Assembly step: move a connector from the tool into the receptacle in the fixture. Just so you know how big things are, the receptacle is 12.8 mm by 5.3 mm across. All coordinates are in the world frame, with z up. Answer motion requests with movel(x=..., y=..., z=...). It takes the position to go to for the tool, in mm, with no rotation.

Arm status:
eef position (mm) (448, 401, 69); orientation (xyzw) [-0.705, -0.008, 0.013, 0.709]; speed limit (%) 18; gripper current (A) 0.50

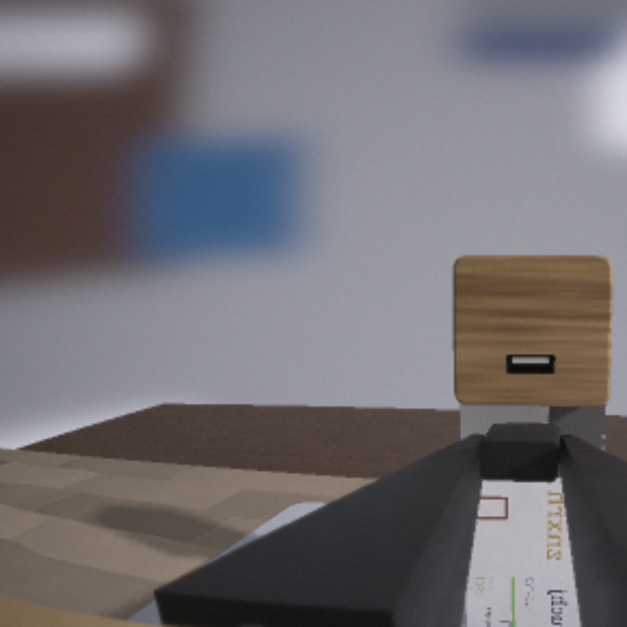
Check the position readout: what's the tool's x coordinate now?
448
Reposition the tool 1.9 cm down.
movel(x=448, y=401, z=50)
